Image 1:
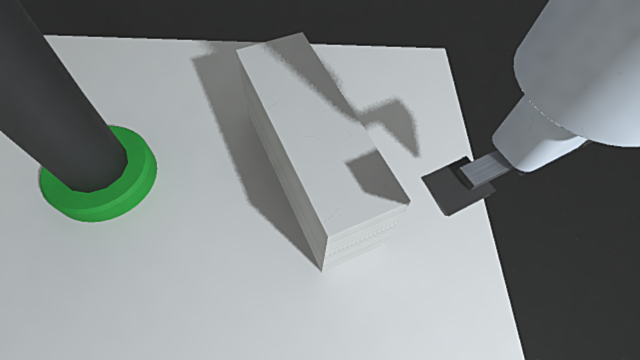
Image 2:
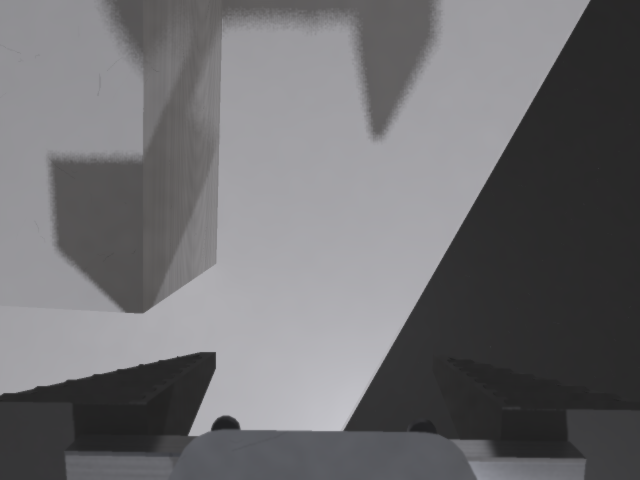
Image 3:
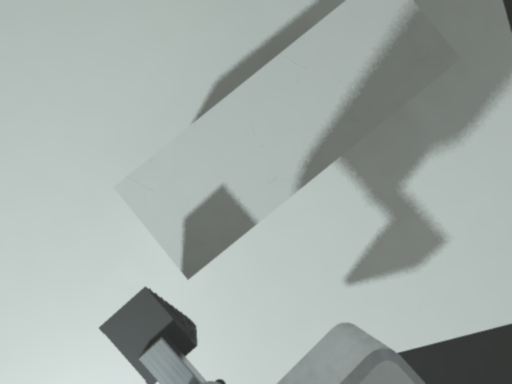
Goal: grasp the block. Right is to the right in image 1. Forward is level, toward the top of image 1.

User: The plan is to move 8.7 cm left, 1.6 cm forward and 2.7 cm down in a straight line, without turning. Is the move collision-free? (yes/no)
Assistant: no
